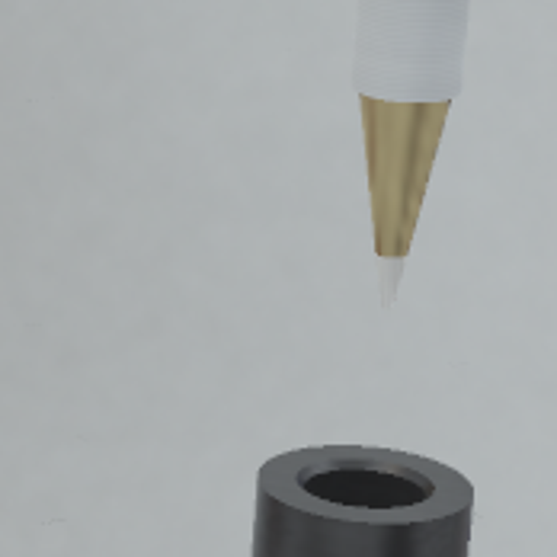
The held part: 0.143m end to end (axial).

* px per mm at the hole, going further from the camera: 4.0
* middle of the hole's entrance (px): (365, 483)
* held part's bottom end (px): (386, 307)
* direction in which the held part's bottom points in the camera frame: [0.00, 0.94, 0.34]
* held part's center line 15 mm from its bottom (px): (401, 142)
